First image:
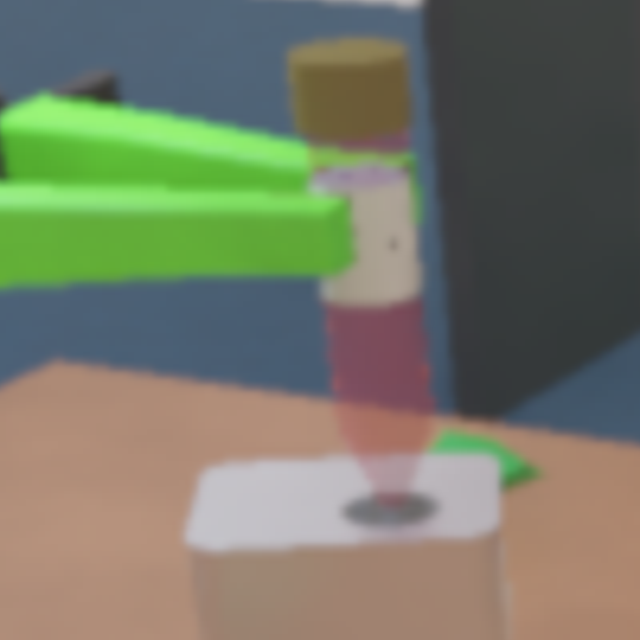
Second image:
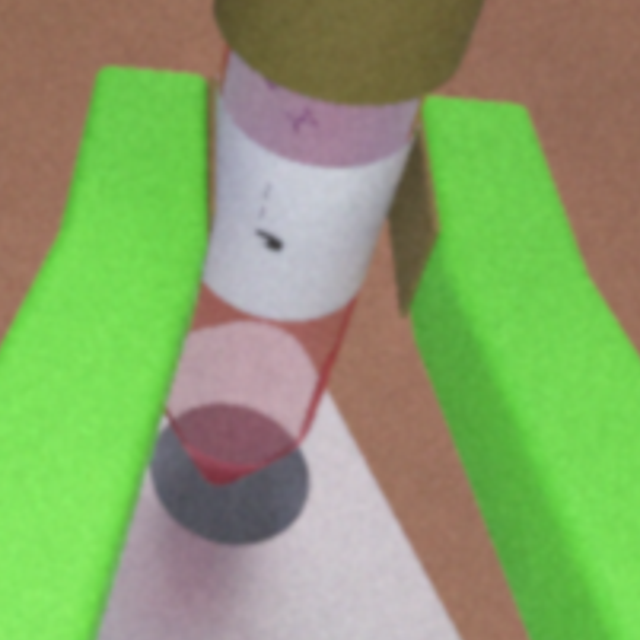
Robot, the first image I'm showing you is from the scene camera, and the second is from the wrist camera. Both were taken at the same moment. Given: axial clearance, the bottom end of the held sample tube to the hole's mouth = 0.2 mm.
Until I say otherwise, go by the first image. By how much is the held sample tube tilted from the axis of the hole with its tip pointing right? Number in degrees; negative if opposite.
+0.5

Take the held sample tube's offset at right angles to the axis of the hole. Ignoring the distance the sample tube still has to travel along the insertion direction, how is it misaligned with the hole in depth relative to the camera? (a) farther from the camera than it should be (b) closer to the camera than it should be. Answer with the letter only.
a

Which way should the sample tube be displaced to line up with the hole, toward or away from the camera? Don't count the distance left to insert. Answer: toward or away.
toward
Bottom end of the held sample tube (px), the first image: [394, 506]
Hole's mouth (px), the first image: [391, 509]
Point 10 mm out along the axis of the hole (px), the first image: [386, 458]
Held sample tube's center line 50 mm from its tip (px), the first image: [366, 241]
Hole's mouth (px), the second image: [229, 471]
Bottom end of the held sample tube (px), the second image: [218, 469]
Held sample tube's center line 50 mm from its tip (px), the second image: [294, 185]
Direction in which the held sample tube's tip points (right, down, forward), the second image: [-0.08, 0.69, 0.72]
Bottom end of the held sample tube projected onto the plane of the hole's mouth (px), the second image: [217, 470]
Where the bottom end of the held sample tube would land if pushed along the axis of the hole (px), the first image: [394, 506]
